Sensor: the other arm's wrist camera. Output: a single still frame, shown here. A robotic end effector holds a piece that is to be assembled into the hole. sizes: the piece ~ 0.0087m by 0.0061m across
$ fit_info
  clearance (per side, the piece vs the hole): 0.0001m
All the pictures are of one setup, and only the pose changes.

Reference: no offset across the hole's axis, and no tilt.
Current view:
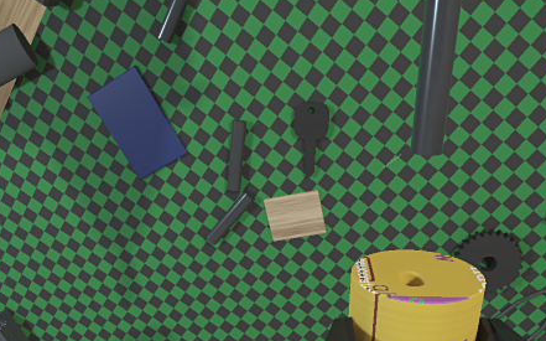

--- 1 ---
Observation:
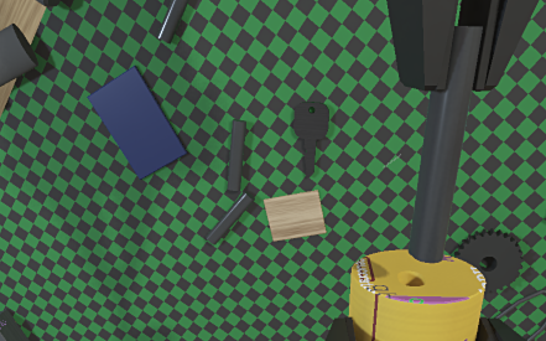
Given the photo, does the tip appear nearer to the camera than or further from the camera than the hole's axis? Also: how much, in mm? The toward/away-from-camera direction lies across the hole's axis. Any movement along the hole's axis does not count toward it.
8 mm nearer
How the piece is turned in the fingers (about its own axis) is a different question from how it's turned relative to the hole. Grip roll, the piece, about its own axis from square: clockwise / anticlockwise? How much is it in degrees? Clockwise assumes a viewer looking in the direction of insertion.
2 deg clockwise
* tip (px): (425, 255)
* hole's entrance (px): (411, 278)
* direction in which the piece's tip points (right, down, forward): [-0.03, 0.89, 0.46]

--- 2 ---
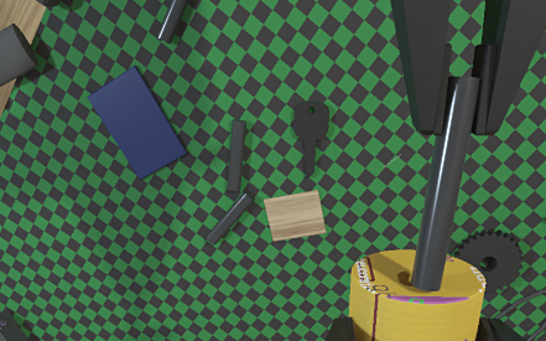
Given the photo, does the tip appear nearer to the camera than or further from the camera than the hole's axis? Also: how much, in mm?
5 mm nearer
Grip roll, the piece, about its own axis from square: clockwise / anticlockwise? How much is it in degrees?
0 deg
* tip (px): (425, 285)
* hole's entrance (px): (411, 278)
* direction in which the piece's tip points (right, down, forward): [-0.10, 0.94, 0.32]

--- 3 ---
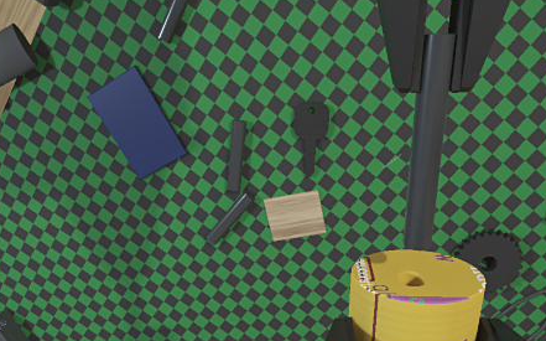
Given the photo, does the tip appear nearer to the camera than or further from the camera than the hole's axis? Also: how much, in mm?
2 mm further
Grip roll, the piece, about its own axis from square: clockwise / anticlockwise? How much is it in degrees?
0 deg
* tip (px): (416, 243)
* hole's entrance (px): (411, 278)
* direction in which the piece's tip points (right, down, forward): [0.01, 0.88, 0.47]

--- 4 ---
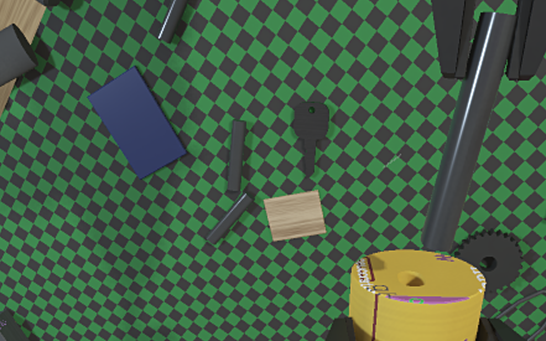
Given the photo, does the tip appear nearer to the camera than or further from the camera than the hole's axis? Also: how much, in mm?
7 mm nearer
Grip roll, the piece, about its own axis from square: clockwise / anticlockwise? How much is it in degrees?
13 deg anticlockwise
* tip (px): (435, 243)
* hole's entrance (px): (411, 278)
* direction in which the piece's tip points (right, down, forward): [-0.14, 0.88, 0.45]
